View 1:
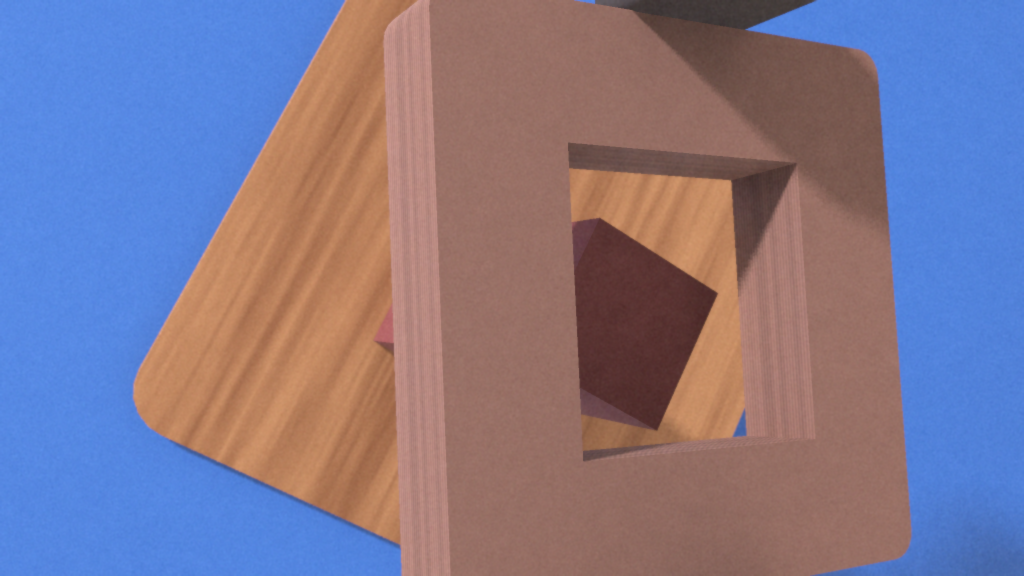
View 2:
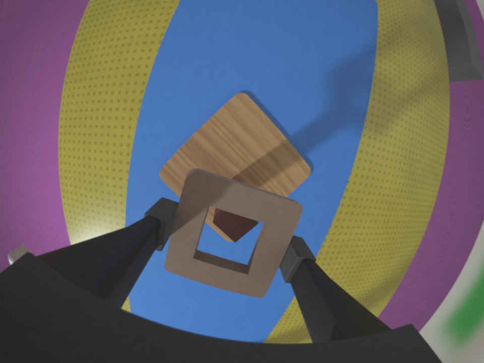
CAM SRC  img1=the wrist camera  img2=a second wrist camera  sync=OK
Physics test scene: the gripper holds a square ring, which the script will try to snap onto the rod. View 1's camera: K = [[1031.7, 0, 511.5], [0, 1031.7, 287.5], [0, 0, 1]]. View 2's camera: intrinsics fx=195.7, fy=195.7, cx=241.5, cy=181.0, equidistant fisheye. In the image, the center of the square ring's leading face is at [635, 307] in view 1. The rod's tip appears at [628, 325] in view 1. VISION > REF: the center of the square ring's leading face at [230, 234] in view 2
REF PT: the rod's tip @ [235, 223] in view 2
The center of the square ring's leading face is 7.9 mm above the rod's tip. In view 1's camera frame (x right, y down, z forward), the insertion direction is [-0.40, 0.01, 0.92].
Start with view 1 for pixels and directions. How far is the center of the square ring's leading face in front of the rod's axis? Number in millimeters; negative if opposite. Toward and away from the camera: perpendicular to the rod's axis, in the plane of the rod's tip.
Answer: 3.8

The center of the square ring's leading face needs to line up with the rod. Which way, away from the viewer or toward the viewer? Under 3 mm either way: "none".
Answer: away

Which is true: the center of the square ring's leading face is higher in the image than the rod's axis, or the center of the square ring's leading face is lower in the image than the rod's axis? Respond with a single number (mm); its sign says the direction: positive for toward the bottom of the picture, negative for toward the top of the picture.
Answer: -2.0

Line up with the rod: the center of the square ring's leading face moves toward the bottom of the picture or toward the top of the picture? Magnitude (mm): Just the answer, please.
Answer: 2.0 mm down

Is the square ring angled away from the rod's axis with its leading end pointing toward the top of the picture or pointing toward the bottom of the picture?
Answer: down

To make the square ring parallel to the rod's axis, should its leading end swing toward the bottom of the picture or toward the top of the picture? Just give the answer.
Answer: up

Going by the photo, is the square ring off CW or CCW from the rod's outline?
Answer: It's off 28° CCW.

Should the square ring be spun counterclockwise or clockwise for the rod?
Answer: Clockwise

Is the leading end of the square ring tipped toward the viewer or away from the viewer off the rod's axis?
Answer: toward
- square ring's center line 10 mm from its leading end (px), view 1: [698, 299]
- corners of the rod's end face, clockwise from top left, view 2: [212, 222], [236, 201], [258, 223], [235, 242]
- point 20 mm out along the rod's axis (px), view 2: [236, 242]
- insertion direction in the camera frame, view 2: [-0.06, -0.24, 0.97]
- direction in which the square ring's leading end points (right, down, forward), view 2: [-0.02, -0.11, 0.99]
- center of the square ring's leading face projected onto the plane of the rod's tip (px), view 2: [230, 227]
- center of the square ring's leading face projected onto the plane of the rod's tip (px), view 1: [599, 307]

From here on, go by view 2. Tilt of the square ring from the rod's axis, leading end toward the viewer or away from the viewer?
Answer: away
